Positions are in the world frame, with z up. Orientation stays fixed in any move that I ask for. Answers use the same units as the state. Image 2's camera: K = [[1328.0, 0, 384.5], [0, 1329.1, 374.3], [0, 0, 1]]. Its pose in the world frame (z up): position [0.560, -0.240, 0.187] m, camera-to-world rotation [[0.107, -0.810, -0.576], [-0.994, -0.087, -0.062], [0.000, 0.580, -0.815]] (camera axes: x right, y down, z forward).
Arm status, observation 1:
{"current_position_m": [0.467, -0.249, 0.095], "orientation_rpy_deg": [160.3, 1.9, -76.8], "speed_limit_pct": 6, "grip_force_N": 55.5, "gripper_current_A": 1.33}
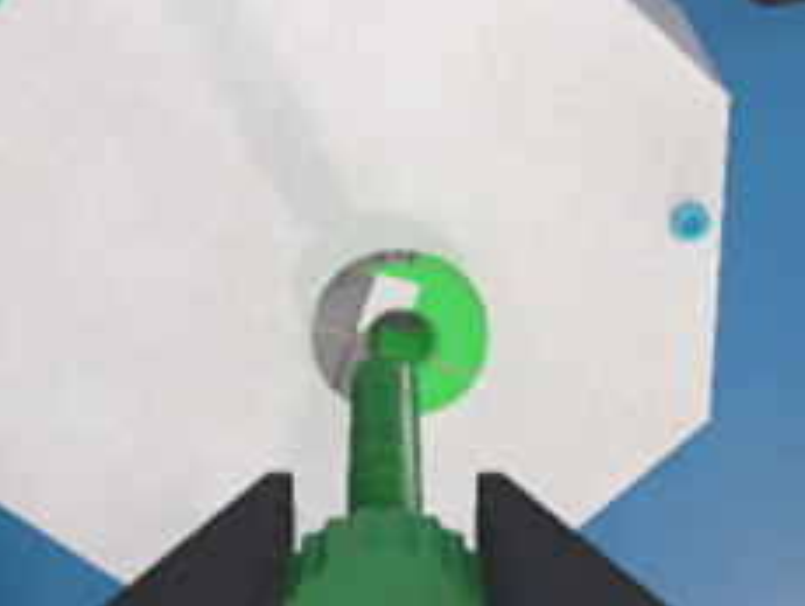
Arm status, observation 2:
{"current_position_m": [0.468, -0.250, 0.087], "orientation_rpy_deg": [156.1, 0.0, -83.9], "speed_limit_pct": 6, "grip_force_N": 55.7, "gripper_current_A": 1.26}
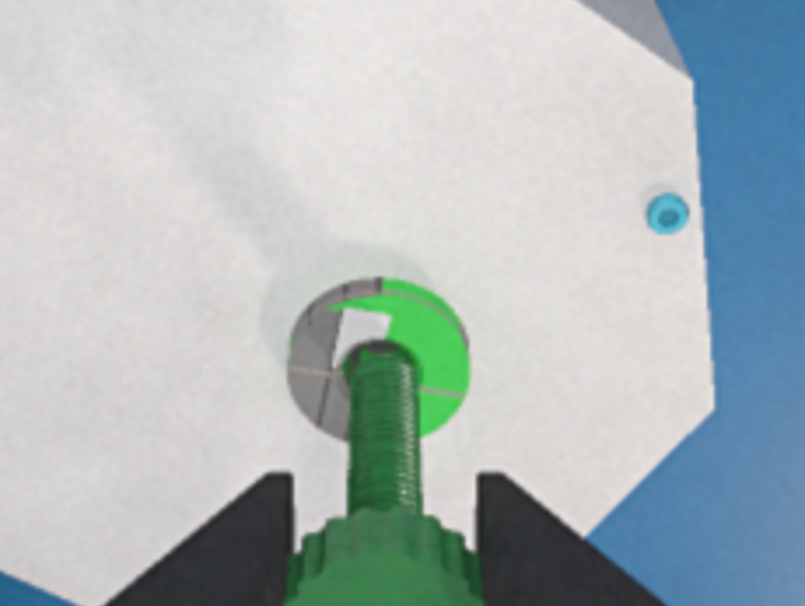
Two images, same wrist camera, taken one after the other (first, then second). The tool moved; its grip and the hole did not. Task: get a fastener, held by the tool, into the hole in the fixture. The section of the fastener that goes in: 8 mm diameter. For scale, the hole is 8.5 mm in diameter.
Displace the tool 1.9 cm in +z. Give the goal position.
[0.468, -0.250, 0.106]

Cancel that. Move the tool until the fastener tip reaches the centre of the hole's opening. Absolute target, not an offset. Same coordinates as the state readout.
[0.468, -0.249, 0.087]

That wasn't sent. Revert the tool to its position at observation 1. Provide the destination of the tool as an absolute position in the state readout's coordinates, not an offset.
[0.467, -0.249, 0.095]
